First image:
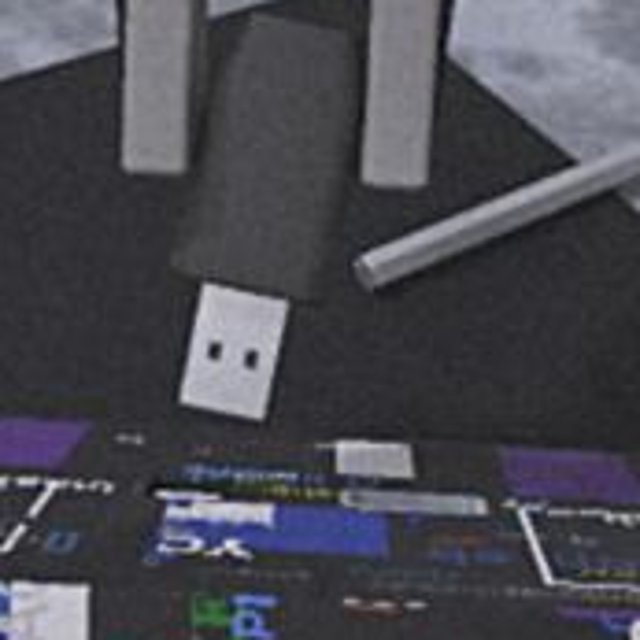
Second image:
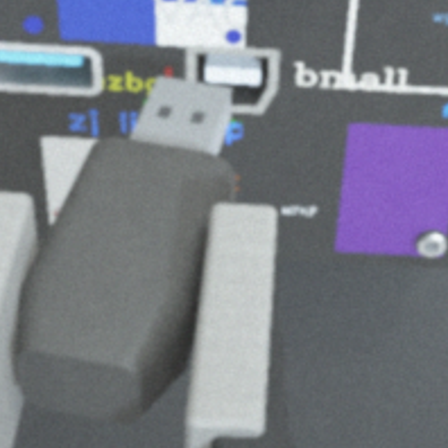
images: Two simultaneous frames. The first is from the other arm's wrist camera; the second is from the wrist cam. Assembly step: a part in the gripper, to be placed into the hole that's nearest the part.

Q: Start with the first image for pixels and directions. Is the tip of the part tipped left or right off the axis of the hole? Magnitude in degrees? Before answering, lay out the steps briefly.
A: Tip at (223, 405)
30 mm back along its center line: (288, 98)
If it were straight, that would be at (237, 90)
The difference has a component of 50.9 px right
At about 10.72 px/mm, that's 50.9 / 10.72 = 4.7 mm
Its tail end leans asin(4.7 / 30) = 9° that way, so its tip points left
So: Left, 9°

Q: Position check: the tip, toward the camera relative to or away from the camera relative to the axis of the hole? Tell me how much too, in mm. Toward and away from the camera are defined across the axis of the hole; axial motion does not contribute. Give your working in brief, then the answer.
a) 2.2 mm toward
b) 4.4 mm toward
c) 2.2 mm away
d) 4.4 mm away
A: The first image: tip at (223, 405), hole at (188, 488)
The second image: tip at (195, 106), hole at (232, 80)
Let g be the gap along the axis, d the offset away from the first image's camera, and s the offset to the right in the first image
s ≈ 3.1 mm
In the first image it looks 8.3 mm out along the axis: 0.97 g + 0.24 d = 8.3
In the second image it looks 3.3 mm out along the axis: 0.65 g + 0.75 d + 0.11 s = 3.3
Solving: g = 9.6 mm, d = -4.4 mm
So: b

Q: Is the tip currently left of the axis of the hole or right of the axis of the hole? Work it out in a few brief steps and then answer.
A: Tip at (223, 405), hole at (188, 488)
Gap along the axis ≈ 9.6 mm
Pushed straight in, it lands at (219, 500)
Its miss has a component of 30.9 px right
Scale that way ≈ 10.08 px/mm
Offset = 30.9 / 10.08 = 3.1 mm
So: Right

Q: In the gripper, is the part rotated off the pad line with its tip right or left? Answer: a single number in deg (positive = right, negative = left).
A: -9

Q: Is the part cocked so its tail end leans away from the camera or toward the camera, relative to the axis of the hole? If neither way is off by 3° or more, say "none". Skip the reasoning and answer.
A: none

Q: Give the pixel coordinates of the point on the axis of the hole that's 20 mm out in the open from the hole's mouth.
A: (197, 291)

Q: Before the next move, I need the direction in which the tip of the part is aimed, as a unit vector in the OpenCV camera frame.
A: [-0.22, 0.95, 0.22]

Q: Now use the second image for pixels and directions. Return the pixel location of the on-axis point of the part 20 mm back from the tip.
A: (140, 240)

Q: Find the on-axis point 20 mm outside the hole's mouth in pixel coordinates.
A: (217, 203)

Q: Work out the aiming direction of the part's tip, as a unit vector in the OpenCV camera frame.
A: [0.15, -0.56, 0.81]

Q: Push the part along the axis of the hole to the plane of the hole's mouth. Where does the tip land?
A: (203, 51)
